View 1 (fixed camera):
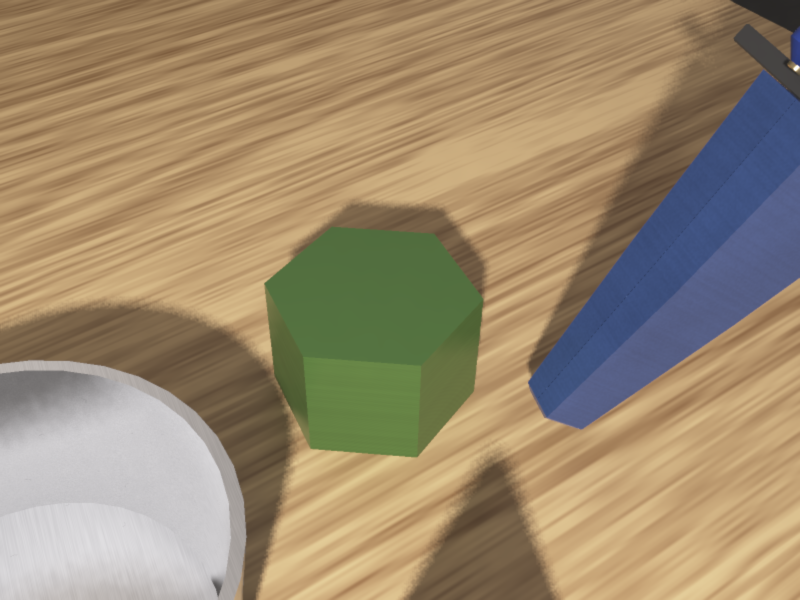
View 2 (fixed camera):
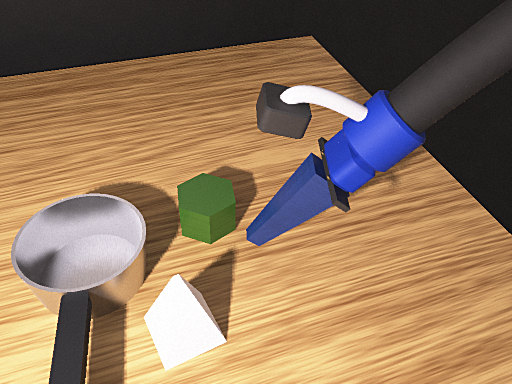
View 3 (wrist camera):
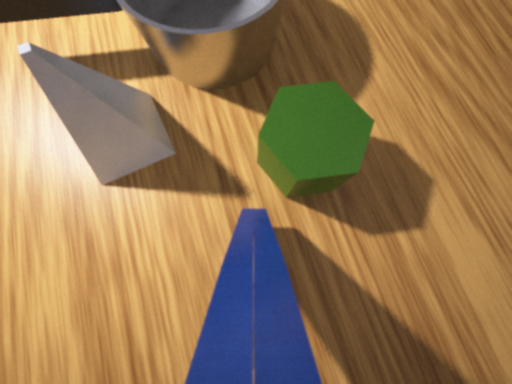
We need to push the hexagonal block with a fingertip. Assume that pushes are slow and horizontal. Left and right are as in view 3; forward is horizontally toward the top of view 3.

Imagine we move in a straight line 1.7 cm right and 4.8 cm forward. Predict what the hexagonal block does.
It slides, and turns clockwise by about 25° (seen from above).
